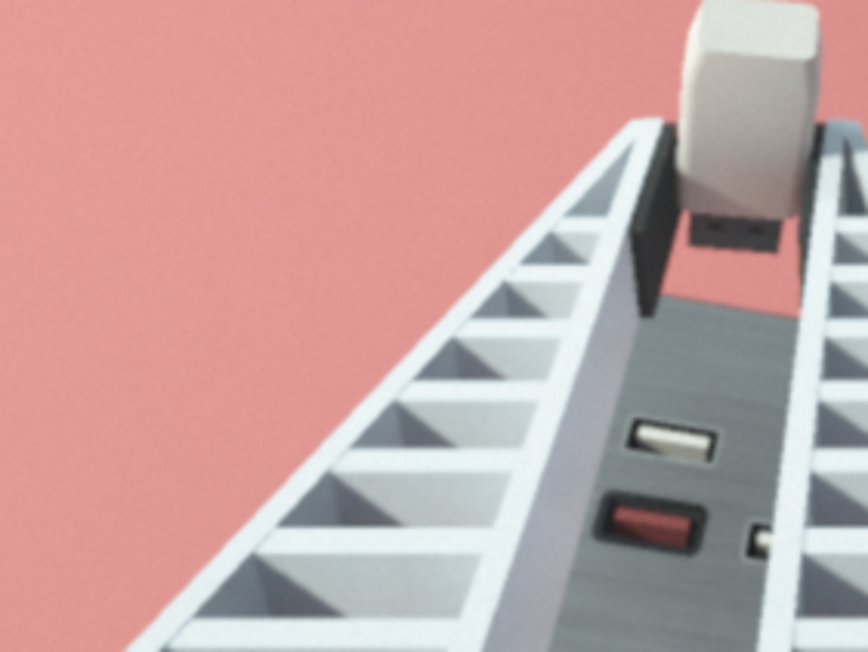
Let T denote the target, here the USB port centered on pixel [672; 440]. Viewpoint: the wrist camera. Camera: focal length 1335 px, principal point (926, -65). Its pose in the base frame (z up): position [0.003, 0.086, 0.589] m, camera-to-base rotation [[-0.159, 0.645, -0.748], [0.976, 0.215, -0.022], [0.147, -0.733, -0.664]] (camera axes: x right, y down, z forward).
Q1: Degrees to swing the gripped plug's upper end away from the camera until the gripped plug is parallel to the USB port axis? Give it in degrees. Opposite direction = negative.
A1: 3.2

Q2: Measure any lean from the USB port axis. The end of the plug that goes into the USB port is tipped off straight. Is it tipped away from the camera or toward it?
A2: away

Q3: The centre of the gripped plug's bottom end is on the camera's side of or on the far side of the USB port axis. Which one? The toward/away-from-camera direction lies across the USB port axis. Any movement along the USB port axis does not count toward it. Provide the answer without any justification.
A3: far side

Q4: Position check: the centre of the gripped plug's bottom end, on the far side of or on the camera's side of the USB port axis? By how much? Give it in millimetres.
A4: 13.1 mm to the far side

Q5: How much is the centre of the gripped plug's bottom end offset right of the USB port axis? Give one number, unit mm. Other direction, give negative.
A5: 6.5

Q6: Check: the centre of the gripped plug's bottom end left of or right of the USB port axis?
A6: right

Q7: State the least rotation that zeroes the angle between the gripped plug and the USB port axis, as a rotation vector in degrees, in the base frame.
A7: [1, -3, 0]

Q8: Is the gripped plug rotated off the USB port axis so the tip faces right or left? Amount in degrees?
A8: 0.7 degrees left

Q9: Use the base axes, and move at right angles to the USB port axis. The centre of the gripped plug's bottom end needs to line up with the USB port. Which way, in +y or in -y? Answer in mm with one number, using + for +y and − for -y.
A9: -3.4

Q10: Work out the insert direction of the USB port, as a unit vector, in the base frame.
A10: [0.00, 0.00, -1.00]

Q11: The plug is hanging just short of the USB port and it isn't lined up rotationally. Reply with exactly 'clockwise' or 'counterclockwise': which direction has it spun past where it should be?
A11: counterclockwise

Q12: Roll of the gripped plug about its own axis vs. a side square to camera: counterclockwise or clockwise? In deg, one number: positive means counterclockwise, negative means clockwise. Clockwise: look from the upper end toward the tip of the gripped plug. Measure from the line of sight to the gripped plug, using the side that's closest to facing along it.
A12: 0.2
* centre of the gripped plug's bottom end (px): (734, 237)
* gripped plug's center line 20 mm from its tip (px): (744, 148)
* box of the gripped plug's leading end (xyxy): [686, 218, 781, 255]
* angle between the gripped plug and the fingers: 69.7 degrees
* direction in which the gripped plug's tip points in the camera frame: [-0.16, 0.69, 0.70]
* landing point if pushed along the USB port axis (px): (724, 355)
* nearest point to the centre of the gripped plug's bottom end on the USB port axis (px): (677, 324)
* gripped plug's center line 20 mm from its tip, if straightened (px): (742, 141)
